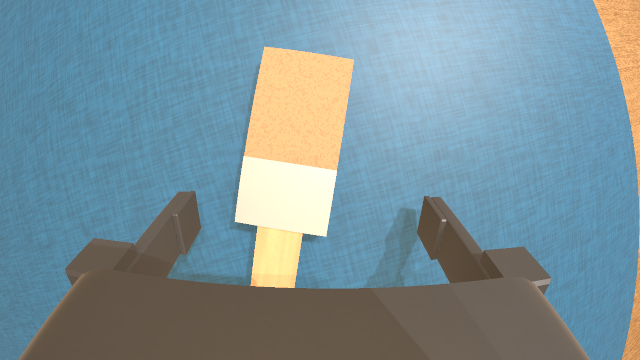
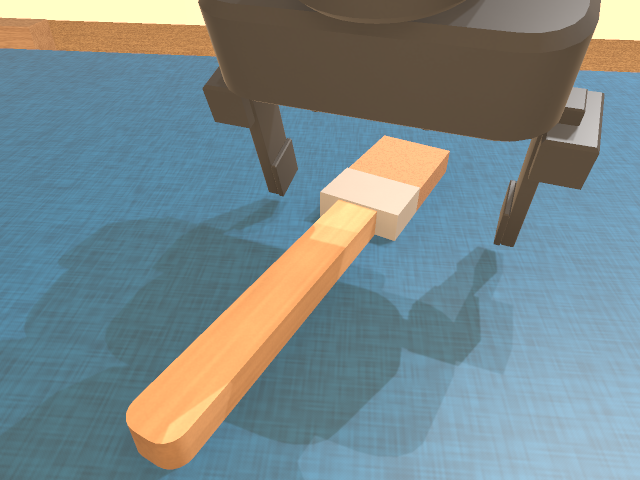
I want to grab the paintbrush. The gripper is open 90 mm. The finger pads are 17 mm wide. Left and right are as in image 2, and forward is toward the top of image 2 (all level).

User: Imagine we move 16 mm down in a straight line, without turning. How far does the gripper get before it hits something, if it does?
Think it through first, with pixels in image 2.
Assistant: Path of the gripper's tip: (387, 203) to (383, 234)
Height above the table: 12 mm to -4 mm
After 10 mm, a finger hits the table at (281, 213).
Answer: About 10 mm
